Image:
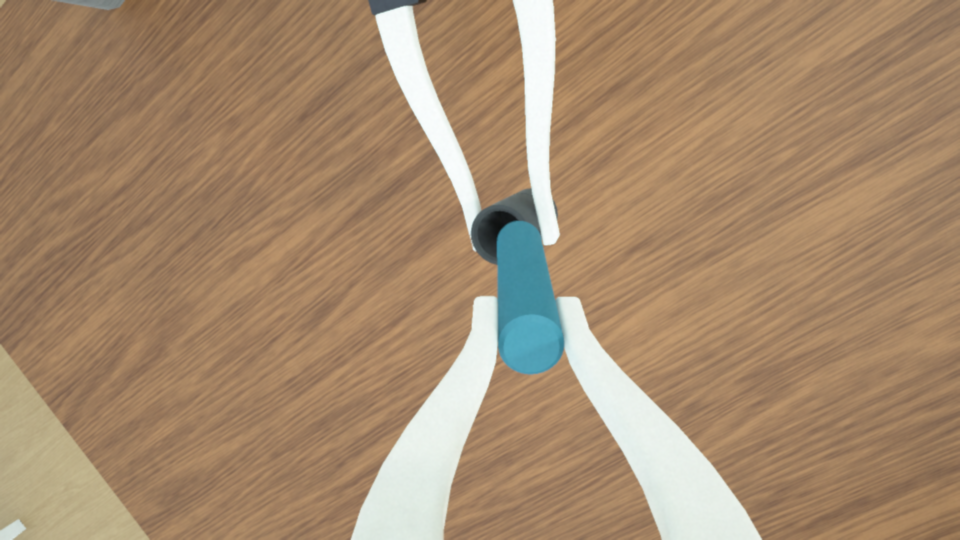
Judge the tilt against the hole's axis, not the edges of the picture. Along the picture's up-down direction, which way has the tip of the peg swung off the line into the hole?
Upward
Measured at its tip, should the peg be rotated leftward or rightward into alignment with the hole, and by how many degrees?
Rightward, 17.2°
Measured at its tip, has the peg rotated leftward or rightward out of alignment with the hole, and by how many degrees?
Leftward, 17.2°
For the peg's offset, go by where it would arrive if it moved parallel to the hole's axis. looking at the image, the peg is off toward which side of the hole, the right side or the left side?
the right side
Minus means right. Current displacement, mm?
-8.4 mm
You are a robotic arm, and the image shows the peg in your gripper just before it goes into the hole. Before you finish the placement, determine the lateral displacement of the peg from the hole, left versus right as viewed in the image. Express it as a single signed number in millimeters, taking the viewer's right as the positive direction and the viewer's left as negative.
+8.4 mm
